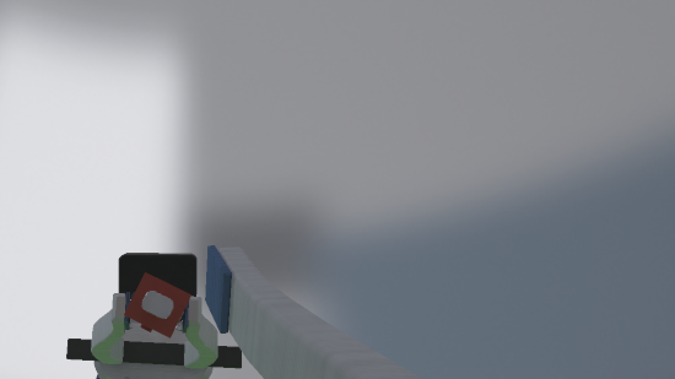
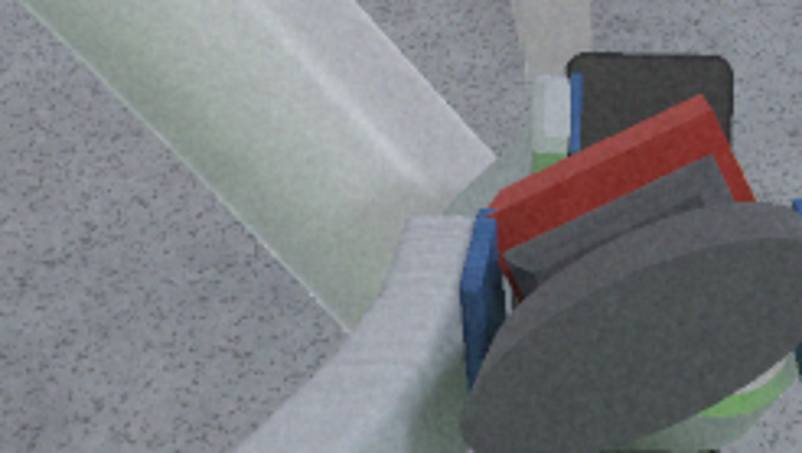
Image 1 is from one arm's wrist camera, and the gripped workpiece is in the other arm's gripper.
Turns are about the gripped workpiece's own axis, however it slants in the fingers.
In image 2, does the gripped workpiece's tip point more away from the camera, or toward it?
away
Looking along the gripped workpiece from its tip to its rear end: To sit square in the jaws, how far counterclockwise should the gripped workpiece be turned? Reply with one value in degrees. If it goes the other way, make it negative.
23.8
